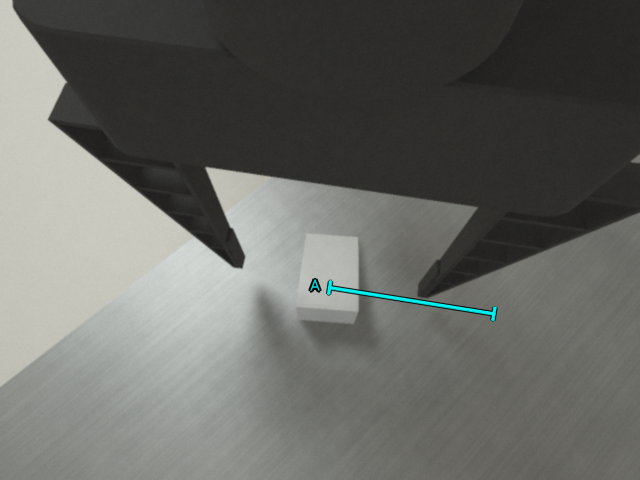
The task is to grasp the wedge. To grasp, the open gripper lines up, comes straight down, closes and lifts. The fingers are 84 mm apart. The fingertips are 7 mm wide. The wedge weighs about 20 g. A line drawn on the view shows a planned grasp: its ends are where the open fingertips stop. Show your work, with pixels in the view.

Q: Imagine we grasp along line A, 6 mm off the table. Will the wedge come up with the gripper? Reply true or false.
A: Open fingertips: (329, 287) and (493, 313)
Way in: a finger hits the wedge at (325, 284).
Answer: false
